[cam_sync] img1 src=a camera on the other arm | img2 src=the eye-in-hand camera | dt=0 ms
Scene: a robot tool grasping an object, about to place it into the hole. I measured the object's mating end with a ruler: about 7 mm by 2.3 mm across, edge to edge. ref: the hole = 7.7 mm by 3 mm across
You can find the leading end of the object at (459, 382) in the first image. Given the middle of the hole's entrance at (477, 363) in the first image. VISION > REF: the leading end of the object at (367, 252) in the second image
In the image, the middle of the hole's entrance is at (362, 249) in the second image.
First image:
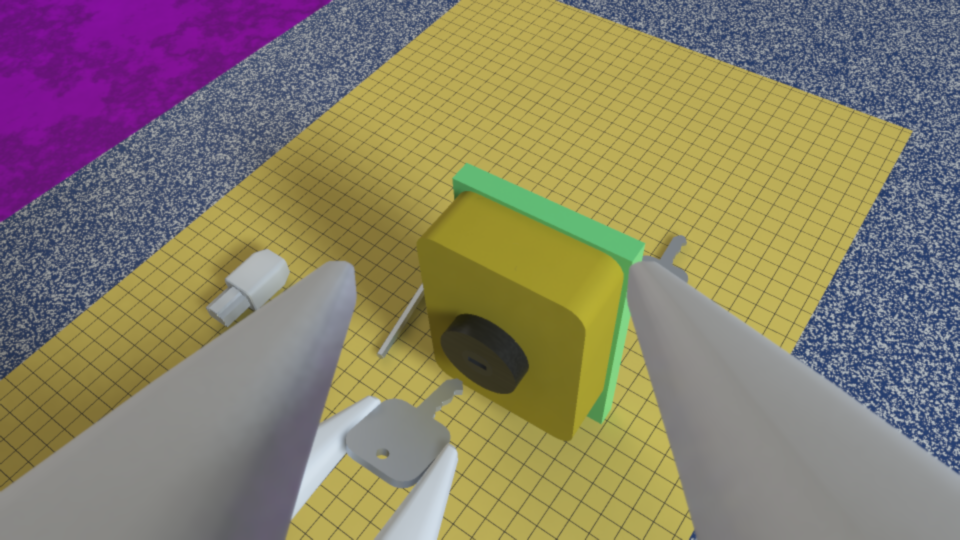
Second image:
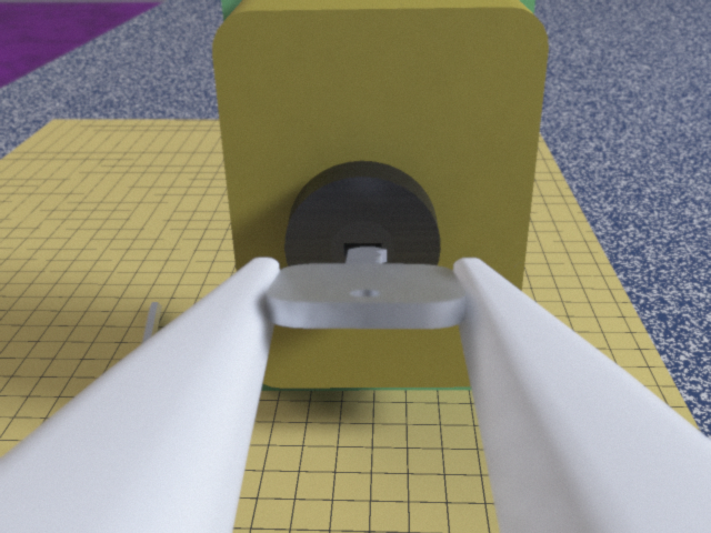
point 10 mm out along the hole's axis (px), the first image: (460, 384)
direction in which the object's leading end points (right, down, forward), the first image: [0.55, -0.44, 0.71]
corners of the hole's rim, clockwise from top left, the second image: (343, 243), (381, 242), (381, 256), (343, 256)
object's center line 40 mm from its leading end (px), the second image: (365, 304)
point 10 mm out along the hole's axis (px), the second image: (362, 274)
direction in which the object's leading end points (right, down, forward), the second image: [0.02, -0.19, 0.98]
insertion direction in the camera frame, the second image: [0.01, -0.49, 0.87]
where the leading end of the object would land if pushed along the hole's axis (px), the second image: (367, 224)
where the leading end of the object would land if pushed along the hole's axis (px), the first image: (479, 356)

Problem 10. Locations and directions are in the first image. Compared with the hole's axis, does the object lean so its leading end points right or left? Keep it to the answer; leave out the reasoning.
right

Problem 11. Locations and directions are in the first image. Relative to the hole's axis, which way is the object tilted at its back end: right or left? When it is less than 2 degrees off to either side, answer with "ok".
left

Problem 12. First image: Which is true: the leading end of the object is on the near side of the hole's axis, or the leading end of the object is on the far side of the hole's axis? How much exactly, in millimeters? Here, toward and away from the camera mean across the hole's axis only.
near side, 6 mm

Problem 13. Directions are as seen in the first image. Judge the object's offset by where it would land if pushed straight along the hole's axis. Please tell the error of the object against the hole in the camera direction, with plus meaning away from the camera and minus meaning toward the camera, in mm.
-6 mm

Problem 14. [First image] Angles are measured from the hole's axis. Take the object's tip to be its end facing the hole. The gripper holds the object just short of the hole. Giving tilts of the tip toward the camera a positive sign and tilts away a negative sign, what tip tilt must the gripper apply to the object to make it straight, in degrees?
+17°
